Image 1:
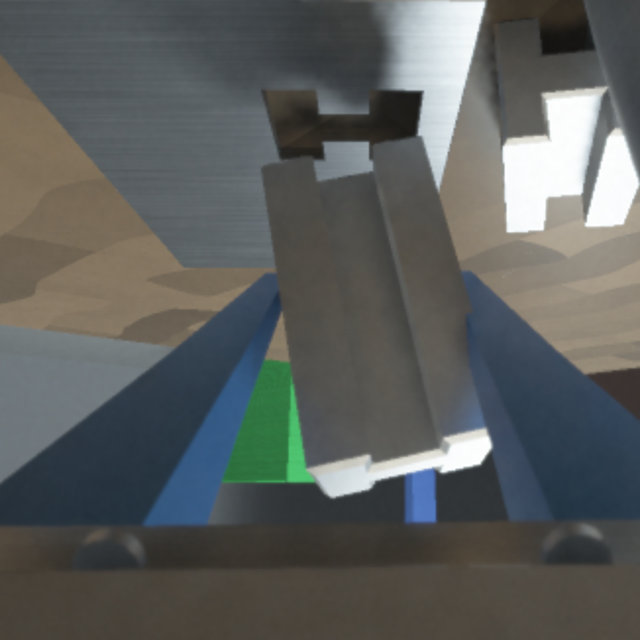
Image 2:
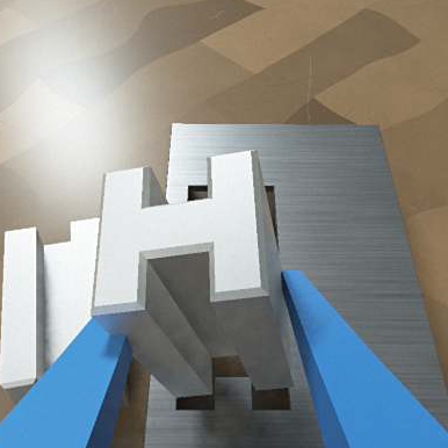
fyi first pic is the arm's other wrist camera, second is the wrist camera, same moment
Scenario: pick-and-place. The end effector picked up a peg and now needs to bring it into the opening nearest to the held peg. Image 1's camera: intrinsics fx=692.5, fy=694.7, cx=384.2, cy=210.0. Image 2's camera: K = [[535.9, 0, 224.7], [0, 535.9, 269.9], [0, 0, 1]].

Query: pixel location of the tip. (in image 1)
x=346, y=187
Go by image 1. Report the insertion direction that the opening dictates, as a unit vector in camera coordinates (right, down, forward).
[-0.01, -0.93, 0.36]
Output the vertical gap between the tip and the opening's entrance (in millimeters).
15 mm
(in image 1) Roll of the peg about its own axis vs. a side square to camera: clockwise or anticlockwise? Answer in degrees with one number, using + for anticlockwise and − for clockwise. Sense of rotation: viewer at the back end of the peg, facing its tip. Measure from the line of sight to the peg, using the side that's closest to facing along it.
-2.6
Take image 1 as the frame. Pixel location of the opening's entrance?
x=345, y=128
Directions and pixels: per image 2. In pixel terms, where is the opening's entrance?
x=232, y=357
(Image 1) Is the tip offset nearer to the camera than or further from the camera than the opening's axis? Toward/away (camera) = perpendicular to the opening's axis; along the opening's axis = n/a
Nearer
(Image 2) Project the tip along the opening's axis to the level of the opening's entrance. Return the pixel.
x=231, y=360
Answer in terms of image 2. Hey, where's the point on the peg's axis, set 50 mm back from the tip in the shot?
x=188, y=249
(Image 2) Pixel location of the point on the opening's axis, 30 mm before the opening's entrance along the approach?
x=234, y=306
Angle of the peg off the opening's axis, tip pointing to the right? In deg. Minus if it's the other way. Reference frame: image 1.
-11.0
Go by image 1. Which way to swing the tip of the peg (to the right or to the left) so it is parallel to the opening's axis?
Right
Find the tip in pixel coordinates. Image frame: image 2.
x=232, y=337
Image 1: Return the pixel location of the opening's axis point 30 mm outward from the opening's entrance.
x=343, y=254
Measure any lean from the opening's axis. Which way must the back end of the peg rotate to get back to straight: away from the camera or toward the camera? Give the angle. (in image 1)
Away from the camera, 7.9°
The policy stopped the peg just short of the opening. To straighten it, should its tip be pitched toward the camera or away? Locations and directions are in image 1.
Its tip should be pitched toward the camera.
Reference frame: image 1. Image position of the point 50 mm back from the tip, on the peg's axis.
x=395, y=416
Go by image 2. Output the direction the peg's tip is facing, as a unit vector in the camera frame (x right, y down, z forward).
[0.19, 0.46, 0.87]
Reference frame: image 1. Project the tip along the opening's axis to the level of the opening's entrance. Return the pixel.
x=346, y=126
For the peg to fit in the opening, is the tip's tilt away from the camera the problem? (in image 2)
Yes
